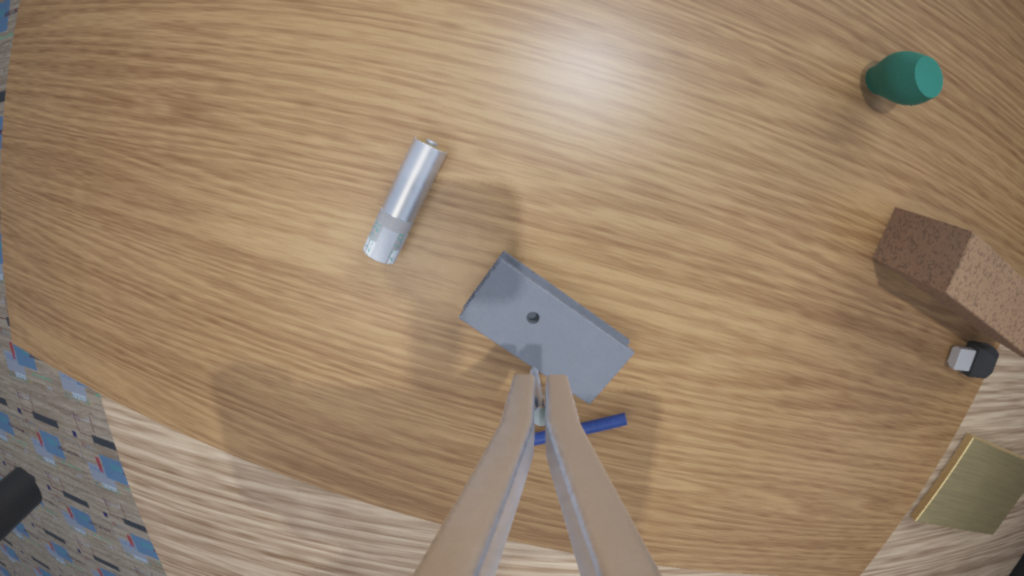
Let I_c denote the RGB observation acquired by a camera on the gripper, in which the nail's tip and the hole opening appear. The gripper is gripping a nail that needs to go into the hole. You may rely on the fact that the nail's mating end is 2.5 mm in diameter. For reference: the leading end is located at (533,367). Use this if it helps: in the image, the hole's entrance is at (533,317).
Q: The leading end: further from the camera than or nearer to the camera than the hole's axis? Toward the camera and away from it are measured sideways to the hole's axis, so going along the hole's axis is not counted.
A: further

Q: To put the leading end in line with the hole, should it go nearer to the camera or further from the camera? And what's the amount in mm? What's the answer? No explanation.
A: nearer, 2.8 mm

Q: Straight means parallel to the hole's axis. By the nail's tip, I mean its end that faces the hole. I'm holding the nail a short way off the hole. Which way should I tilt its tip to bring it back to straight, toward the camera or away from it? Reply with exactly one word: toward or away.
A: toward

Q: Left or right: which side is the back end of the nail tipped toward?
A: Right

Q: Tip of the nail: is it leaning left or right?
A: Left.

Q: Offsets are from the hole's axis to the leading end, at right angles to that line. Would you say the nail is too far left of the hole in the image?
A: No
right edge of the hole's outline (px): (539,318)
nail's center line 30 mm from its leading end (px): (540,409)
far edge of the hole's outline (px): (532,323)
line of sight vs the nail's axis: 23°
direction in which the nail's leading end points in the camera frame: [-0.03, -0.24, 0.97]
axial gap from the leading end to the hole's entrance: 37.5 mm
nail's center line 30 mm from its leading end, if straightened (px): (531,415)
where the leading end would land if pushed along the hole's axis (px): (534,324)
